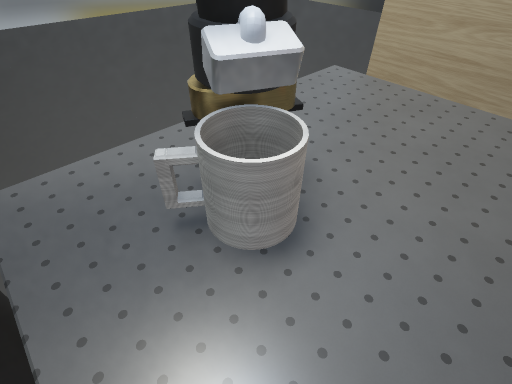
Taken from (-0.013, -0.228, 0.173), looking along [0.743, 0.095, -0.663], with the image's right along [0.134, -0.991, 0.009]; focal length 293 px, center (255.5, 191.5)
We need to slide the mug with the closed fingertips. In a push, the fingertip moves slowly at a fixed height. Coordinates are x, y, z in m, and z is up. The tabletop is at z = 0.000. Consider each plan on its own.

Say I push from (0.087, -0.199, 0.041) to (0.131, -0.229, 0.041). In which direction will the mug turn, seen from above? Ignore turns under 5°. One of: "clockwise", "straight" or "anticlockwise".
anticlockwise

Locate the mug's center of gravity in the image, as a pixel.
(243, 183)

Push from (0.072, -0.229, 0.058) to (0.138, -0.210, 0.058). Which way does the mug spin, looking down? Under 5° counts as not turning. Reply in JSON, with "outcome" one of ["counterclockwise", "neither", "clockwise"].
{"outcome": "counterclockwise"}
